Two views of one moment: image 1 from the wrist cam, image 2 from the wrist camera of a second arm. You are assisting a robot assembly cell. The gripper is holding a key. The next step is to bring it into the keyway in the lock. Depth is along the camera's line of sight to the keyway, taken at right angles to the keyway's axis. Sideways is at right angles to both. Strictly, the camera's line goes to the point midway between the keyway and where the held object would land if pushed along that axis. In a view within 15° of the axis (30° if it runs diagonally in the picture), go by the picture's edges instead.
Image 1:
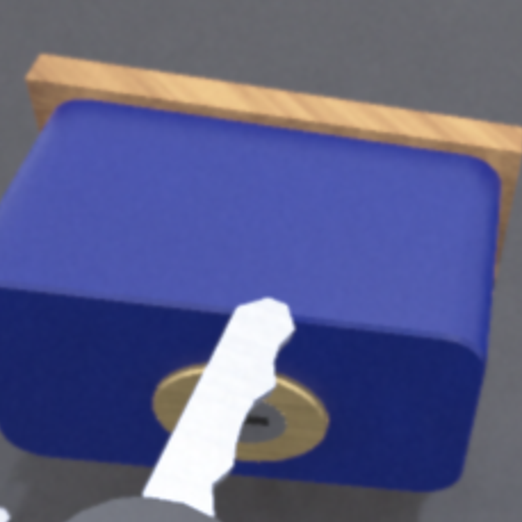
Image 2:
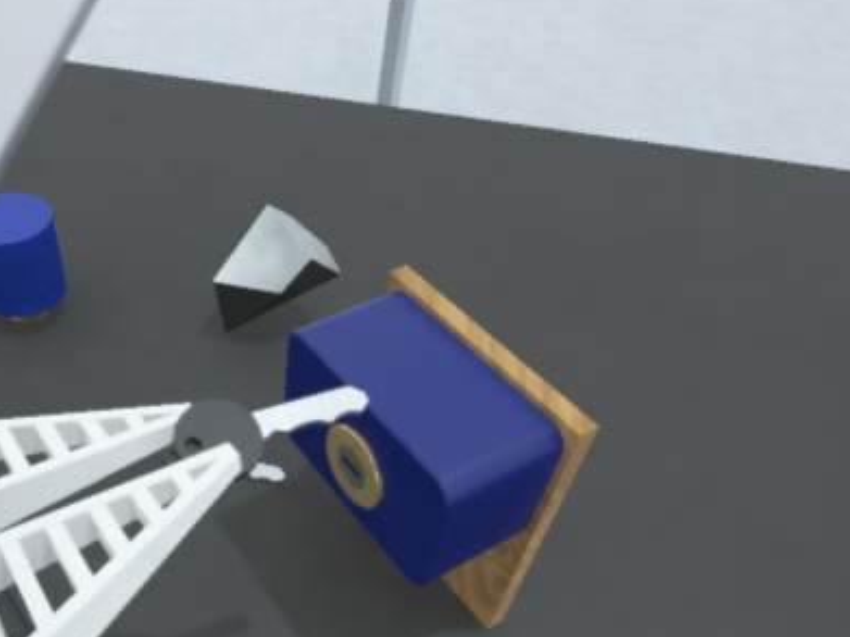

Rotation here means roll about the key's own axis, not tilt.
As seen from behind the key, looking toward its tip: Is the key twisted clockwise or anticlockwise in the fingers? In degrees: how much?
27 degrees clockwise
